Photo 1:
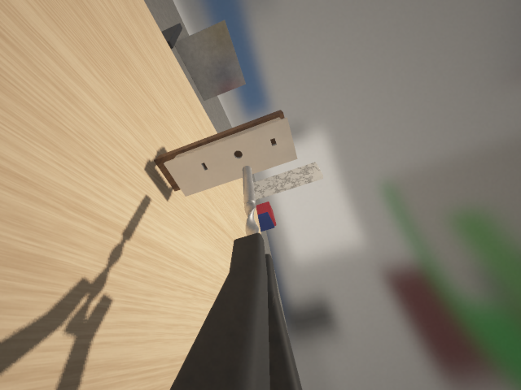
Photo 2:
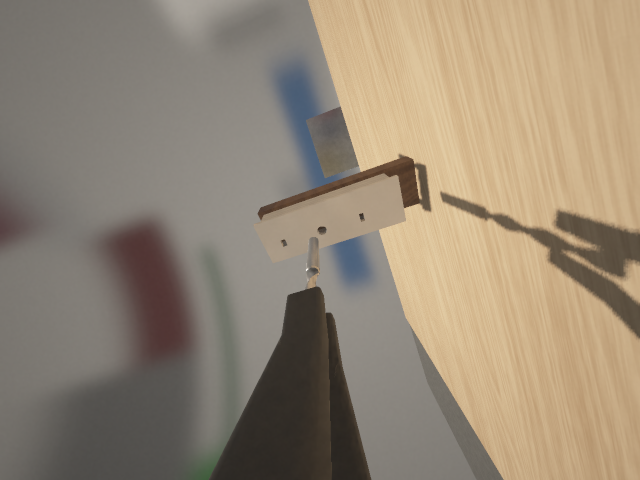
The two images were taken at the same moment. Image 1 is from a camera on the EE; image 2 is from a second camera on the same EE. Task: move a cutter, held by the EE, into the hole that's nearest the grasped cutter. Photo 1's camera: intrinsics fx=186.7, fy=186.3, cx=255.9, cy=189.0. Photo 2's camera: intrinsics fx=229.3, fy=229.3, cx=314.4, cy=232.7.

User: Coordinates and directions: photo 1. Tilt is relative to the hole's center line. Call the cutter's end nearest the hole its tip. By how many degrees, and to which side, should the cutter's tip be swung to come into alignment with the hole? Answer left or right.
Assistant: 2 degrees, right
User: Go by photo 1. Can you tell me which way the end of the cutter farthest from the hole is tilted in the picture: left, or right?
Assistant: Right
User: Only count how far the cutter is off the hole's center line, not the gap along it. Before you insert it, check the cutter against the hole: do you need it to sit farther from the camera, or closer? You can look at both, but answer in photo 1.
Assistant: Closer
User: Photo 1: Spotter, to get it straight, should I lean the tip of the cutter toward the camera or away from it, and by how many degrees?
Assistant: Away from the camera, 6°
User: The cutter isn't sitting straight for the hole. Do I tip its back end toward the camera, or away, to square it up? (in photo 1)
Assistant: Toward
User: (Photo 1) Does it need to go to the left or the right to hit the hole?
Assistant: left
